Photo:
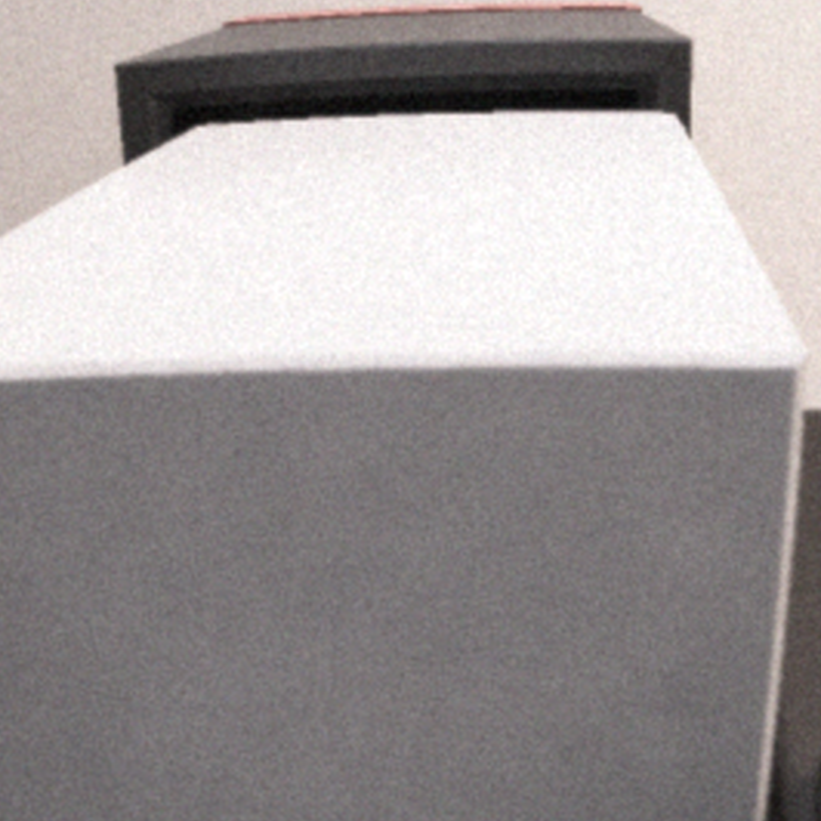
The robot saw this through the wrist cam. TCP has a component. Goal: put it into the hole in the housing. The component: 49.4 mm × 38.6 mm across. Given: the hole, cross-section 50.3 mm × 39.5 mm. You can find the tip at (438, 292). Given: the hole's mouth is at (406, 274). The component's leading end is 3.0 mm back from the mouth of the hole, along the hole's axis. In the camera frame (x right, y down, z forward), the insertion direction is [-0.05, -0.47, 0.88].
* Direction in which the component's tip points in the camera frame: [0.00, -0.47, 0.88]
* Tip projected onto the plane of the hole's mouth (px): (439, 284)

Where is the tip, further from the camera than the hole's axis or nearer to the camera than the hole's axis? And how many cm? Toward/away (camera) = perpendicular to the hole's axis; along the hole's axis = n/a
Further, 0.03 cm
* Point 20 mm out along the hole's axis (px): (390, 329)
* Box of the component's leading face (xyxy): [205, 117, 668, 455]

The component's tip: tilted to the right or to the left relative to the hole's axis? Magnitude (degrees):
Right, 3°

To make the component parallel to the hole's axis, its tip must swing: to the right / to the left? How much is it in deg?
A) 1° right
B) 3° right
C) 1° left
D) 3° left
D
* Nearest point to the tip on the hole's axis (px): (404, 281)
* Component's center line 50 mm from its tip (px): (364, 490)
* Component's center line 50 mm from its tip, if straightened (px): (402, 491)
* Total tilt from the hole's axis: 3°
